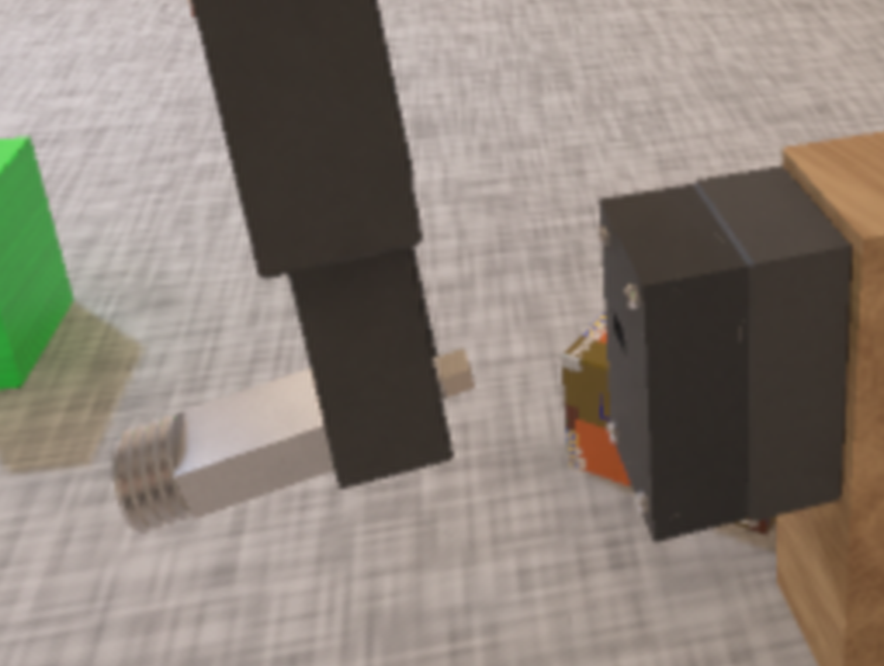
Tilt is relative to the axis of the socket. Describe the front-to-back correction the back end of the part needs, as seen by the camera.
Leaning toward the camera
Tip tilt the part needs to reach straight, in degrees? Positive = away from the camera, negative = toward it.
+6°
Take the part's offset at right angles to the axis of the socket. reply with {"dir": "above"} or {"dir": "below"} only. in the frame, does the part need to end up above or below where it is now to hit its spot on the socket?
{"dir": "above"}
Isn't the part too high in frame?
No
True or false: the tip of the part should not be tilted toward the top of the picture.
True
